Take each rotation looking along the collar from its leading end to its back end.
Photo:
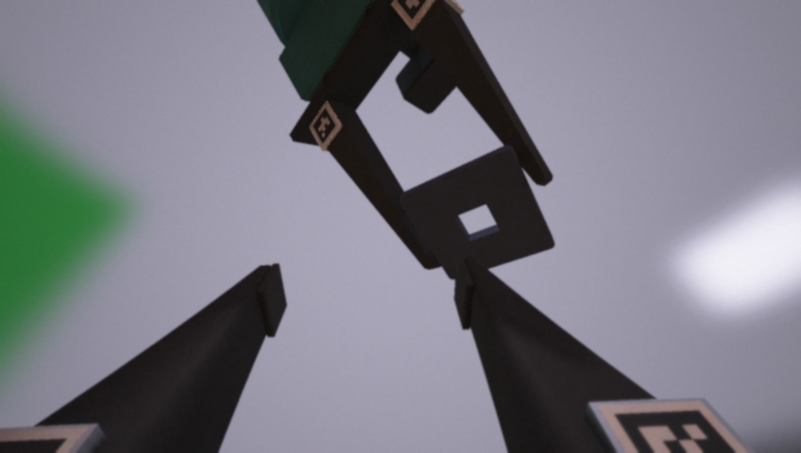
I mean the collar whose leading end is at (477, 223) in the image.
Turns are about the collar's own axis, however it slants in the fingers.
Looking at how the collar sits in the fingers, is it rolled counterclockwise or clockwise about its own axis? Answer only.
Clockwise
